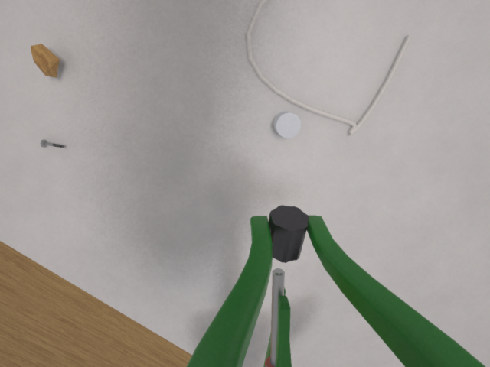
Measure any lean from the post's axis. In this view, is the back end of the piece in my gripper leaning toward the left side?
No
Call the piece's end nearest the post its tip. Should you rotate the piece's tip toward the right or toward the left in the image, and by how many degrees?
Toward the right, 7°
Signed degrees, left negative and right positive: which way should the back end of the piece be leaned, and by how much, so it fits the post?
-7°
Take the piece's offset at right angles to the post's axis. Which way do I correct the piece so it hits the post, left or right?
left
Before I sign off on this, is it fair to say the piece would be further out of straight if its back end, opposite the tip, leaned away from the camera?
No
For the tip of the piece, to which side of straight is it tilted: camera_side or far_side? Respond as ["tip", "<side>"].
["tip", "far_side"]
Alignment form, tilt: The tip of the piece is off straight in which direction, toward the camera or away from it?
The tip is off straight by 18° away from the camera.
